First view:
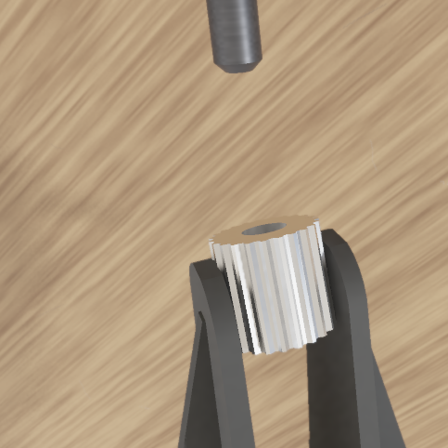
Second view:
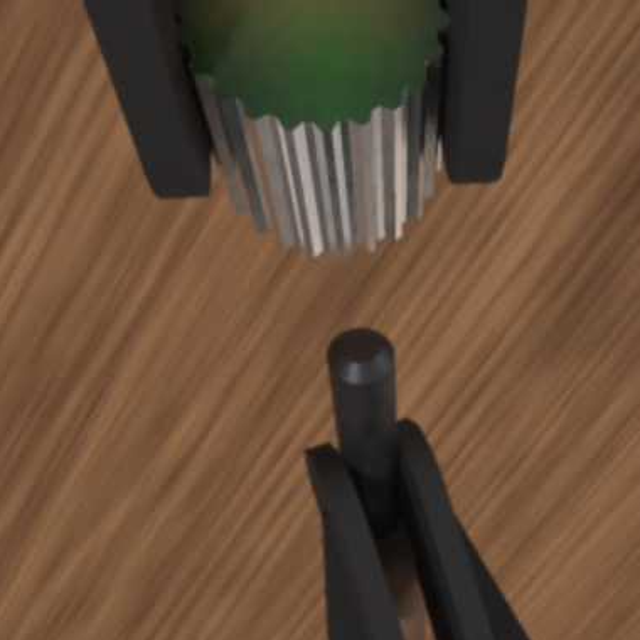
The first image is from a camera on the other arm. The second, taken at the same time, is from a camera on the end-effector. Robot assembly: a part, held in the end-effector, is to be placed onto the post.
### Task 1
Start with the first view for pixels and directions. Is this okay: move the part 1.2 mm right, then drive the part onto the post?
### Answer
Not yet. That move goes the wrong way. Swing the part's rear end 4.5 degrees left and 13.6 degrees away from the camera, pivoting on its leading end. Move the part 1.2 mm left. Then slide it straight on.
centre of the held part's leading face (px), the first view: [264, 228]
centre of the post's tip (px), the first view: [239, 70]
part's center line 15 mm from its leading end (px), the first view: [280, 315]
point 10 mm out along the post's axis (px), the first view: [246, 135]
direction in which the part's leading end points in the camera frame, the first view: [-0.17, -0.98, -0.11]
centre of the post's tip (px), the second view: [360, 346]
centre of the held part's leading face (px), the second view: [328, 153]
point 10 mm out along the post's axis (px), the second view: [354, 283]
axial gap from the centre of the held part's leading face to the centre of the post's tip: 26.2 mm
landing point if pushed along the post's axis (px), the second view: [348, 347]
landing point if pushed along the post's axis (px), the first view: [247, 69]
